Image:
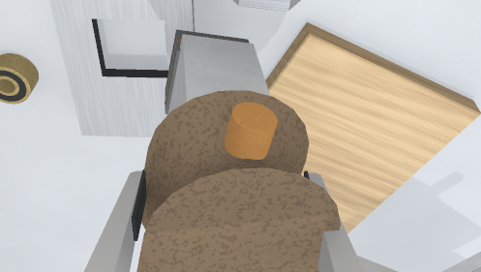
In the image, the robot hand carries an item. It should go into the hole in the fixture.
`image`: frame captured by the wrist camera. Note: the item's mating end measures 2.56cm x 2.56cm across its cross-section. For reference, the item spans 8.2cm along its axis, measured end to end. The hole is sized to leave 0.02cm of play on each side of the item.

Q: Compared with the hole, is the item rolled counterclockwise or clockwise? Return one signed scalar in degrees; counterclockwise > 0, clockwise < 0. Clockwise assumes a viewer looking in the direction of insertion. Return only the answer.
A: -13
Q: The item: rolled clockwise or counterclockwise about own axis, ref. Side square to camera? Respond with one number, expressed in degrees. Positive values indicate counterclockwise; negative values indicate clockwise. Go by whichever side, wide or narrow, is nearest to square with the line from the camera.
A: -18
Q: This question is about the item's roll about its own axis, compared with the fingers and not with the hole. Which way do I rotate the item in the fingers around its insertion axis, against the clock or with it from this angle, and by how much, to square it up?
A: Against the clock, 12°
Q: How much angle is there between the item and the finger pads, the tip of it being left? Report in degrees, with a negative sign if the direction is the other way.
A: +7
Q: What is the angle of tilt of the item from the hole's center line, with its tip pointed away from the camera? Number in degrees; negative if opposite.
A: +6
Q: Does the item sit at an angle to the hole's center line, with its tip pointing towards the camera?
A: no
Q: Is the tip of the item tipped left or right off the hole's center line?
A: left
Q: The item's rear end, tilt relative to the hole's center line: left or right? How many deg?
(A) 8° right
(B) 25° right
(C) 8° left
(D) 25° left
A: A
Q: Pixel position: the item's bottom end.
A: (205, 63)
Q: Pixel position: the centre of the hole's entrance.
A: (131, 49)
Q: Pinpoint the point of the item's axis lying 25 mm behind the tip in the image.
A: (211, 105)
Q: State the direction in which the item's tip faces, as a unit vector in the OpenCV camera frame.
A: [-0.10, -0.50, 0.86]
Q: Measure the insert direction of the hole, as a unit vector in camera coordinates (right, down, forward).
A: [0.05, -0.56, 0.83]
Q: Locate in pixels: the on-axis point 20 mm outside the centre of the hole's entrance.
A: (119, 83)
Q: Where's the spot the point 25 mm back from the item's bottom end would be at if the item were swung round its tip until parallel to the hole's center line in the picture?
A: (199, 109)
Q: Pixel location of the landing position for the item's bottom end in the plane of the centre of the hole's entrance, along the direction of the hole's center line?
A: (206, 55)
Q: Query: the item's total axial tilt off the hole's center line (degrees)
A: 10
